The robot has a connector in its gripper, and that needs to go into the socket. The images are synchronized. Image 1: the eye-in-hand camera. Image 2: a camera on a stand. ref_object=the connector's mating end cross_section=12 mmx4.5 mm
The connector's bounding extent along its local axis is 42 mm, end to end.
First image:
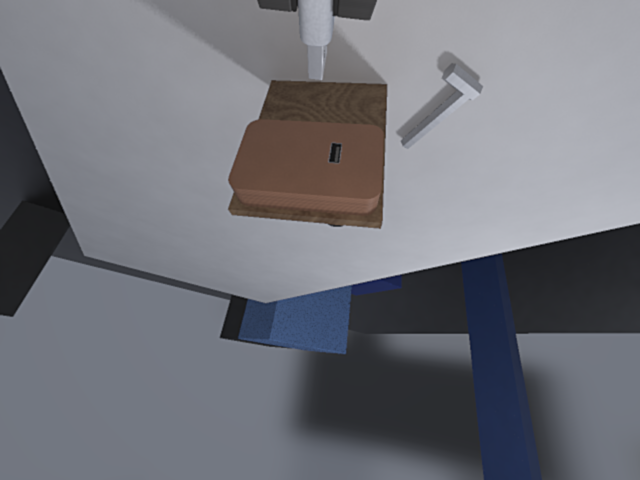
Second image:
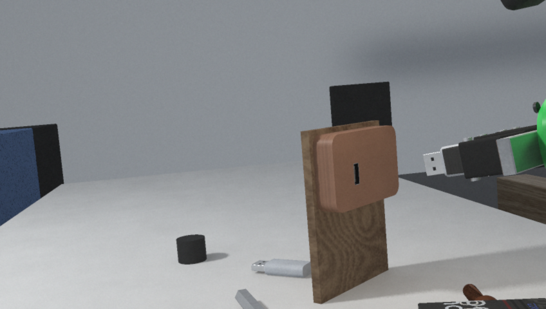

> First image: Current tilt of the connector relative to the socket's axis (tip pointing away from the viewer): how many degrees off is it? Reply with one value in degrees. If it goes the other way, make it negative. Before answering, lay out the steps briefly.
Tip at (317, 65)
10 mm back along its center line: (318, 33)
If it were straight, that would be at (315, 29)
The difference has a component of 3.3 px toward the viewer
At about 1.91 px/mm, that's 3.3 / 1.91 = 1.7 mm
Its tail end leans asin(1.7 / 10) = 10° that way, so its tip points away from the viewer
Final answer: 10
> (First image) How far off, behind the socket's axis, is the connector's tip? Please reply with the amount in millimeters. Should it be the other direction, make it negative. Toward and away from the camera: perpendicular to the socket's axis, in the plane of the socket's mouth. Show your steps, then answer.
The first image: tip at (317, 65), socket at (335, 152)
The second image: tip at (426, 164), socket at (356, 173)
Let g be the gap along the axis, d the offset away from the first image's camera, and s the offset to the right in the first image
s ≈ -5.8 mm
In the first image it looks 26.9 mm out along the axis: 0.7 g + 0.71 d + 0.02 s = 26.9
In the second image it looks -6.1 mm across the axis (down is positive): 0.95 d + 0.3 s = -6.1
Solving: g = 43.2 mm, d = -4.6 mm
Final answer: -4.6
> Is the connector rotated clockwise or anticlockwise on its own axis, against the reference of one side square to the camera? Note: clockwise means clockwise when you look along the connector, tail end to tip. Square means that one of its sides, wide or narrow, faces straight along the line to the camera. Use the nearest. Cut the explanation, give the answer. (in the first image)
Clockwise
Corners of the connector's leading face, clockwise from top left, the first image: (313, 50), (327, 52), (322, 80), (308, 79)
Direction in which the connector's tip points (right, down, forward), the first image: [-0.02, 0.27, 0.96]
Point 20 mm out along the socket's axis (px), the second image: (385, 174)
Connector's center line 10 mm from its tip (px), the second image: (442, 162)
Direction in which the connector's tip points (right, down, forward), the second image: [-0.66, 0.15, 0.73]
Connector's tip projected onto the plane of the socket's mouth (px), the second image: (360, 163)
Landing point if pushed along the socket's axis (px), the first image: (323, 160)
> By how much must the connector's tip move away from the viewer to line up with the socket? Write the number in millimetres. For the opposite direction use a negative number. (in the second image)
-4.2
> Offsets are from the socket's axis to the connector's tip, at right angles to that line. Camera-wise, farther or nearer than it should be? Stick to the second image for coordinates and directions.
Farther
